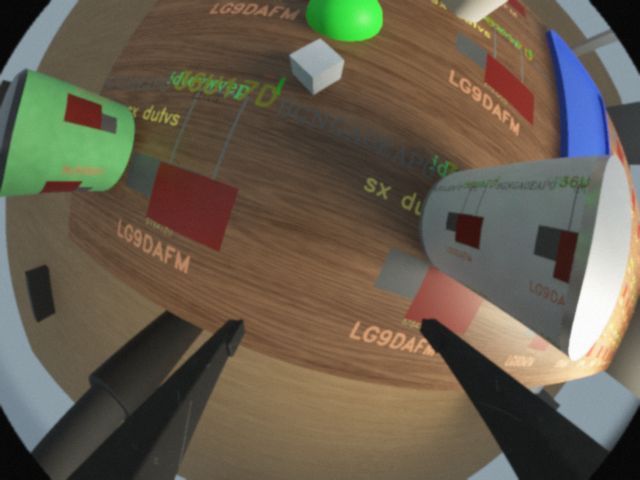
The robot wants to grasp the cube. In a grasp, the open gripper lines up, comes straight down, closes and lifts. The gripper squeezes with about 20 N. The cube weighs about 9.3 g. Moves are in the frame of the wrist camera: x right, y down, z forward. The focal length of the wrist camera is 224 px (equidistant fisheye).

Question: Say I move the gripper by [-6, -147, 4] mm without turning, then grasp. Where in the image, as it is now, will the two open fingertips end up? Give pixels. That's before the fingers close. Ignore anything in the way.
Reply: [250, 65] and [393, 69]

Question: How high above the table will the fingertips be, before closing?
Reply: 14 mm

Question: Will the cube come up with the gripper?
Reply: Yes
